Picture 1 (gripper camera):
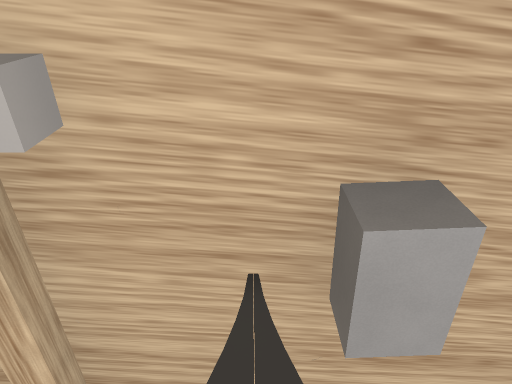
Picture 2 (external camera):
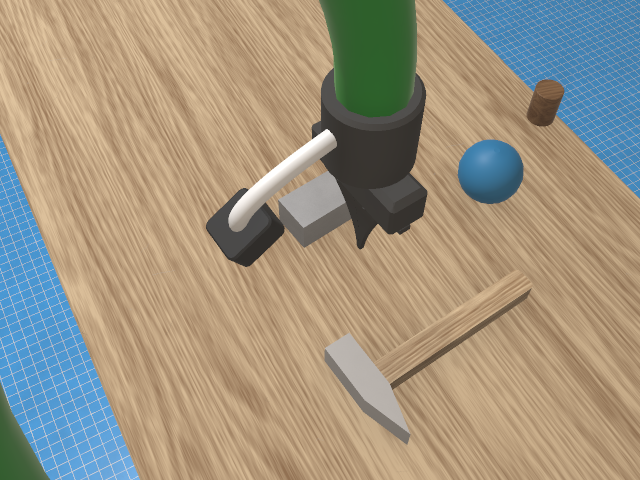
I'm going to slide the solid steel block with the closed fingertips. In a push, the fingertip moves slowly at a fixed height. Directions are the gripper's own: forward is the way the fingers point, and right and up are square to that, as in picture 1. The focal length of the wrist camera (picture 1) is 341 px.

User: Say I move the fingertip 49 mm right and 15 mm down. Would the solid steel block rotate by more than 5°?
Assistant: Yes

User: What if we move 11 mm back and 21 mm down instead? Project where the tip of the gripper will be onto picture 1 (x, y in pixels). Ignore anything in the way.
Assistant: (253, 333)

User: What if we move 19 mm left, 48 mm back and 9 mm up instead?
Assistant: (183, 375)
